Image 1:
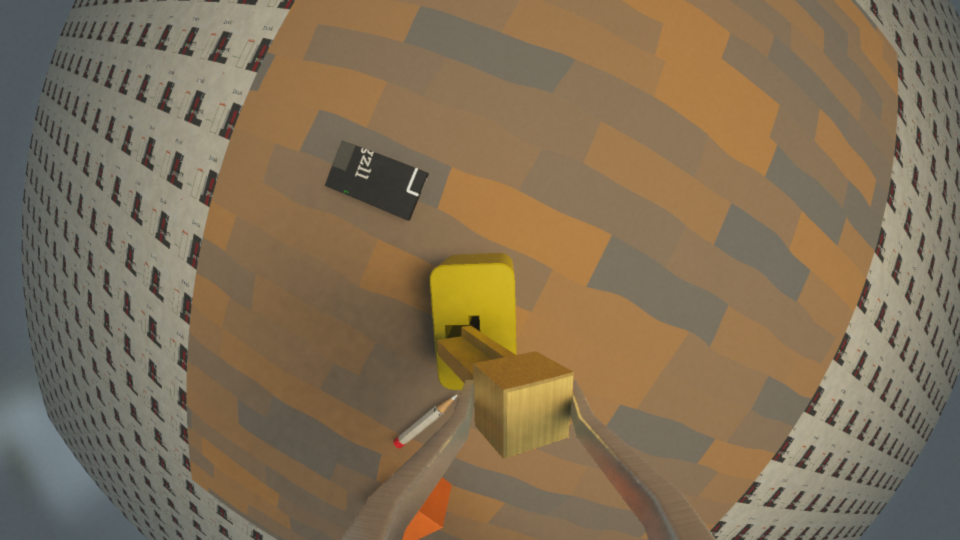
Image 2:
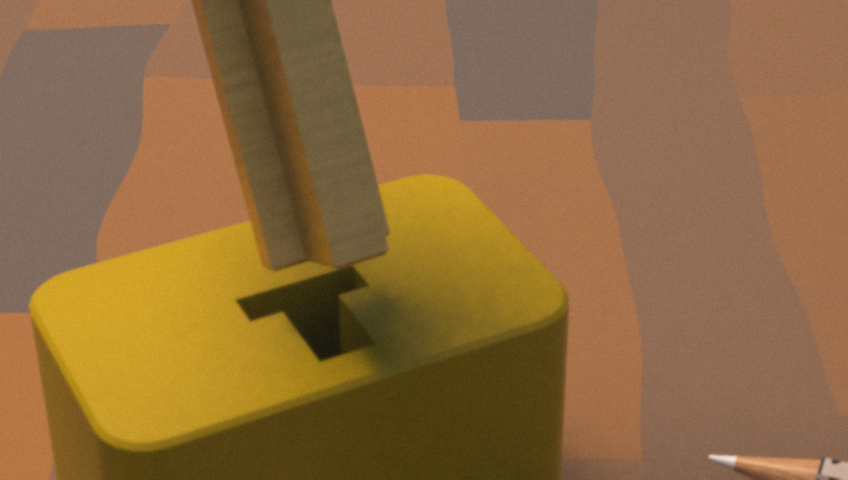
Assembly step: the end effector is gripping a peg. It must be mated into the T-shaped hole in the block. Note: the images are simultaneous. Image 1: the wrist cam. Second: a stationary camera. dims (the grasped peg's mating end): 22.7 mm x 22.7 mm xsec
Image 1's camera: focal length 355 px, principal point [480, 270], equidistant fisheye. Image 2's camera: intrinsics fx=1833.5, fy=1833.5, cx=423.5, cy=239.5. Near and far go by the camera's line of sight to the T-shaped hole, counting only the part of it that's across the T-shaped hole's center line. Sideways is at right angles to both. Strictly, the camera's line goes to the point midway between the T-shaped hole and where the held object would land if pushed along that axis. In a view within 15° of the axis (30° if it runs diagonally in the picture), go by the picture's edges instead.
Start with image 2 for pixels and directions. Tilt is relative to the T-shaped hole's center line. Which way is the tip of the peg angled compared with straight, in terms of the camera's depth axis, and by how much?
Toward the camera, 25°
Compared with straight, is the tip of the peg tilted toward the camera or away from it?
The tip is tilted 25° toward the camera.
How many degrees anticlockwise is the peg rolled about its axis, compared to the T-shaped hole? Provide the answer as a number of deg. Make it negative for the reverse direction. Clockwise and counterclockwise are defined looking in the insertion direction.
-2
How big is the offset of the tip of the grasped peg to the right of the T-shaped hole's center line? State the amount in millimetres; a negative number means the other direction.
4.2
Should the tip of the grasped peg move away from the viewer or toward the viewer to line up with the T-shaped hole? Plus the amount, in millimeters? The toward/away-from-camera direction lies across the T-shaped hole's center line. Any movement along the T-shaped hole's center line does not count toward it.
away, 2.5 mm
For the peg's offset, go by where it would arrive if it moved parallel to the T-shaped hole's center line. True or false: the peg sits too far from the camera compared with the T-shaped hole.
False
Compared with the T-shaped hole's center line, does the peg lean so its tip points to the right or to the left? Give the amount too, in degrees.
right, 12°
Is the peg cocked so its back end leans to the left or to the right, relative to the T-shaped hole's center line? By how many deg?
left, 12°
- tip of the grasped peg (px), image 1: [454, 344]
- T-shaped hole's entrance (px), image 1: [462, 332]
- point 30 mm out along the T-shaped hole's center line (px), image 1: [456, 349]
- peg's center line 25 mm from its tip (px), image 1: [468, 357]
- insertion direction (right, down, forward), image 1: [0.07, -0.16, 0.98]
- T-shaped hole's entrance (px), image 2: [320, 316]
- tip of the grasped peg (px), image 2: [341, 256]
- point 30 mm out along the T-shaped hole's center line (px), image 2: [314, 176]
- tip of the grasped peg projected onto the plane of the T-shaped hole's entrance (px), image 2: [344, 324]
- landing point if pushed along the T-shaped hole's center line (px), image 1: [457, 336]
